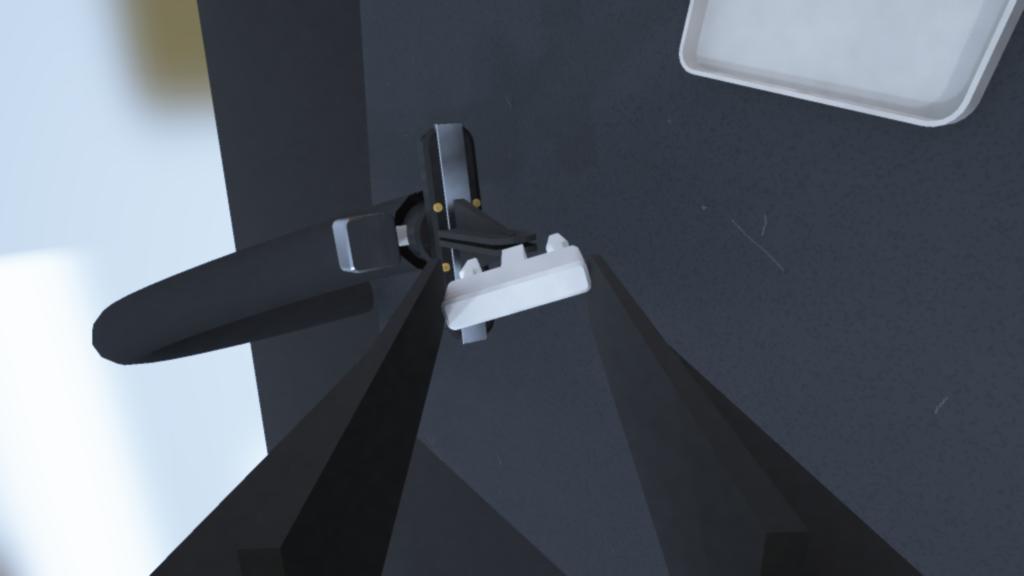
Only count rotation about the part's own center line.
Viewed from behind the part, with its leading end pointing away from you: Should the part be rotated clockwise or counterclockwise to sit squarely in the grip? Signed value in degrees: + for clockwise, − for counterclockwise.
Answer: 16

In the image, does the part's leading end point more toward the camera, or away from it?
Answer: away

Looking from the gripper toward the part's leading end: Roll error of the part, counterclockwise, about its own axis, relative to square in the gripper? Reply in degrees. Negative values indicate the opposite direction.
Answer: 16

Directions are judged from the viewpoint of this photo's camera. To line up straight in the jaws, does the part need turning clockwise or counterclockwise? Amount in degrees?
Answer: clockwise, 16°

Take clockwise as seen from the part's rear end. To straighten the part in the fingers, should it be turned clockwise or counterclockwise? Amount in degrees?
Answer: clockwise, 16°
